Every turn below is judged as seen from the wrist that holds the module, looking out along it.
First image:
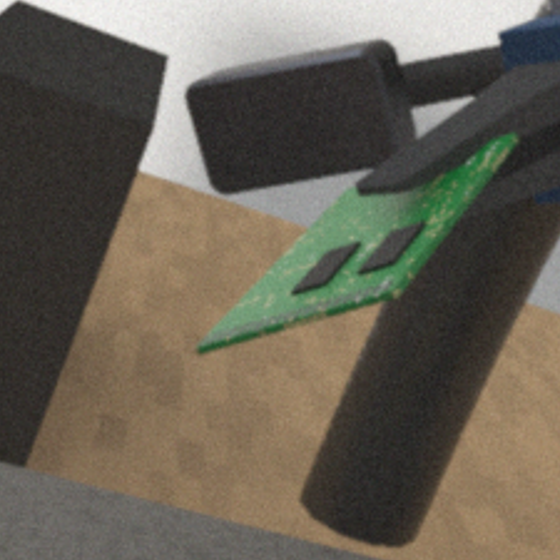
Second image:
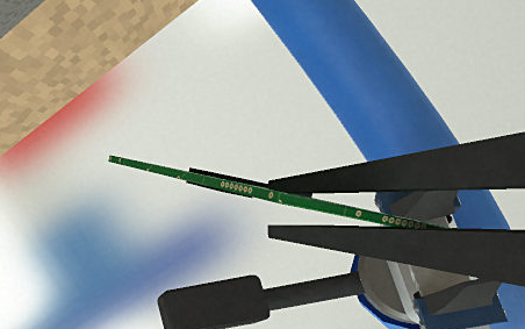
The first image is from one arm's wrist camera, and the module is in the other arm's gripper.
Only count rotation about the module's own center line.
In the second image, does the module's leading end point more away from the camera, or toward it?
Away
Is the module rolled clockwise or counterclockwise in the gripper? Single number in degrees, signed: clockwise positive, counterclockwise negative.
10
